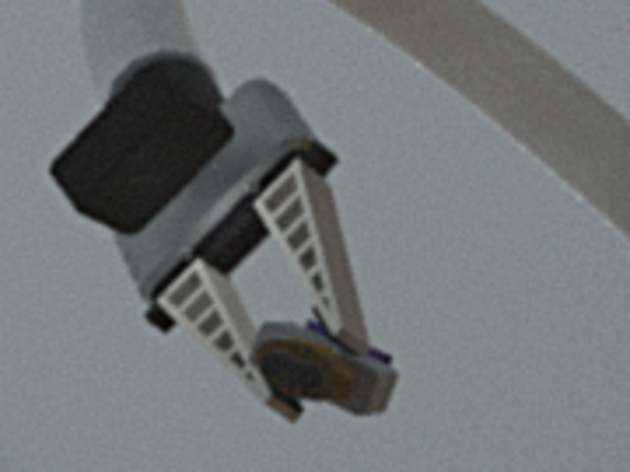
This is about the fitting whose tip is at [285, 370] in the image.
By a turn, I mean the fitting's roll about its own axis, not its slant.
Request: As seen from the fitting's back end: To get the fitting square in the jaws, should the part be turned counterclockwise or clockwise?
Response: counterclockwise
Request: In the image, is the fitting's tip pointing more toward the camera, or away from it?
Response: toward
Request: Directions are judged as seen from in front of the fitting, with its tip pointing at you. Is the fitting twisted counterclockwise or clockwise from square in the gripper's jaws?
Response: counterclockwise
